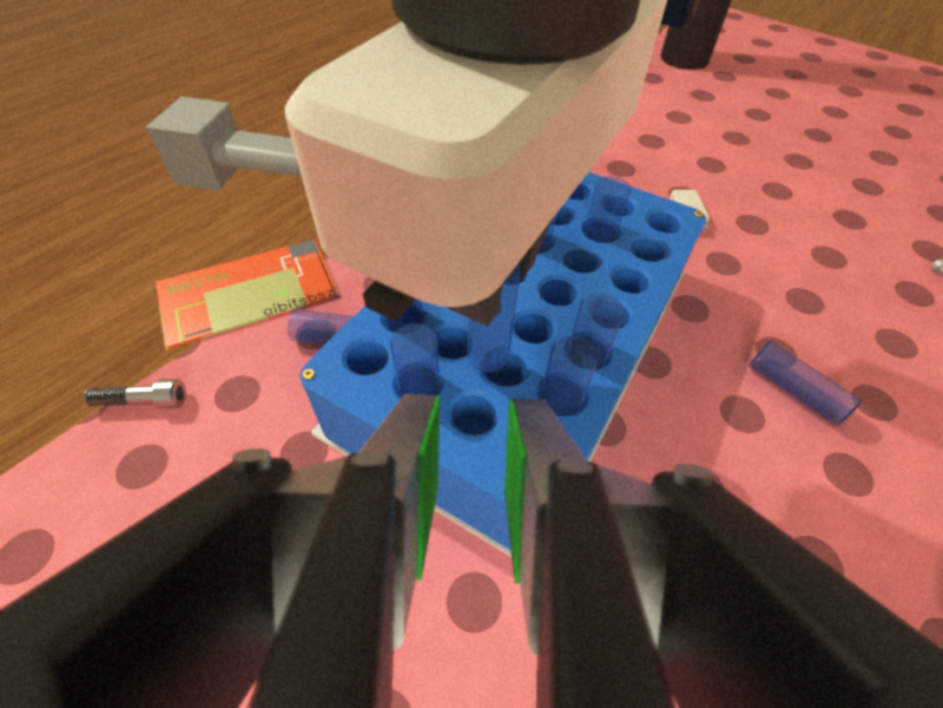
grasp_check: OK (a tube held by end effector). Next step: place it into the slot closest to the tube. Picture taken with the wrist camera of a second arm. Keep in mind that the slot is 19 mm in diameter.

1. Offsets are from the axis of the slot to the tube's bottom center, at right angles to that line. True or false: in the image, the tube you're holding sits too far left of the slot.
True
